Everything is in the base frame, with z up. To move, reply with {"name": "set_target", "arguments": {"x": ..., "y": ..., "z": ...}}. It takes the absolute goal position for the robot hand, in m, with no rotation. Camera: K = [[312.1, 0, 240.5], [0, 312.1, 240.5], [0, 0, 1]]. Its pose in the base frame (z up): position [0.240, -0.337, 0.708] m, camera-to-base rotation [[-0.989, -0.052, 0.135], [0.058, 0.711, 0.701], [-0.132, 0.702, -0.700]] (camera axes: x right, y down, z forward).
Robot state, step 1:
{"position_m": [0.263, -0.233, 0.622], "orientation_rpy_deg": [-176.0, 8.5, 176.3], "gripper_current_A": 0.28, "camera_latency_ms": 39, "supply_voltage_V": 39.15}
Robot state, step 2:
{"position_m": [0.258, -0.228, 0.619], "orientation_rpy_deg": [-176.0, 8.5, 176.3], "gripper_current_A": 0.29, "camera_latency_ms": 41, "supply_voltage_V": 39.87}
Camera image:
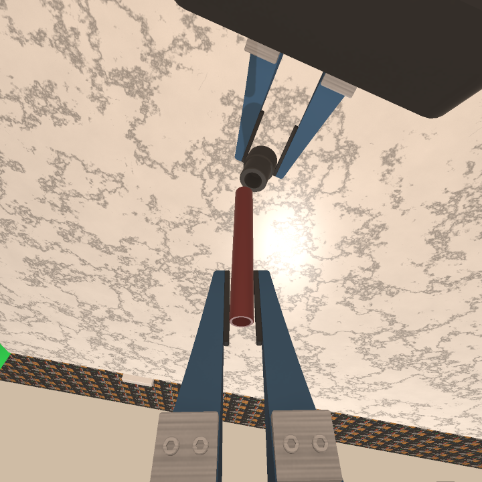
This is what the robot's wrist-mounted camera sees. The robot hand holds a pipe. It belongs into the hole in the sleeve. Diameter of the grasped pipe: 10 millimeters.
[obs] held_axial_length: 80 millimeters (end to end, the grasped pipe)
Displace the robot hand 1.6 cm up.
{"name": "set_target", "arguments": {"x": 0.258, "y": -0.228, "z": 0.635}}
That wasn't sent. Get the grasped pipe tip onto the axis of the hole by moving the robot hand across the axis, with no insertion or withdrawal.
{"name": "set_target", "arguments": {"x": 0.256, "y": -0.229, "z": 0.619}}
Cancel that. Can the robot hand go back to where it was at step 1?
{"name": "set_target", "arguments": {"x": 0.263, "y": -0.233, "z": 0.622}}
